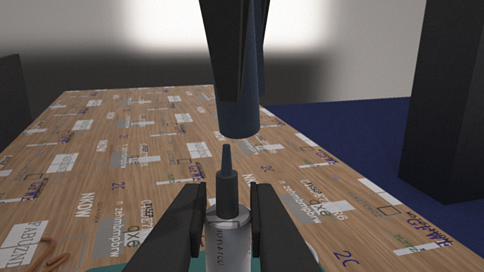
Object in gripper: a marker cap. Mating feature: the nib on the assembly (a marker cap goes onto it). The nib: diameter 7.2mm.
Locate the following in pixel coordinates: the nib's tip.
x=226, y=145
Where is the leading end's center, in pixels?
x=239, y=129
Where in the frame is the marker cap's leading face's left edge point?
x=219, y=130
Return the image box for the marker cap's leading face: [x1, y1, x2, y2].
[219, 119, 260, 139]
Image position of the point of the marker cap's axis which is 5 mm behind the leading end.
x=238, y=113
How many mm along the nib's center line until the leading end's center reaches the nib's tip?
5.2 mm
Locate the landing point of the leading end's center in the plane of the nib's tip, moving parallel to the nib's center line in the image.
x=239, y=146
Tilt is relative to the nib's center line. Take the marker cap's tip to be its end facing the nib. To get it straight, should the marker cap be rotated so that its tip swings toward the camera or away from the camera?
Toward the camera
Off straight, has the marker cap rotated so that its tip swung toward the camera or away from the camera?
Away from the camera
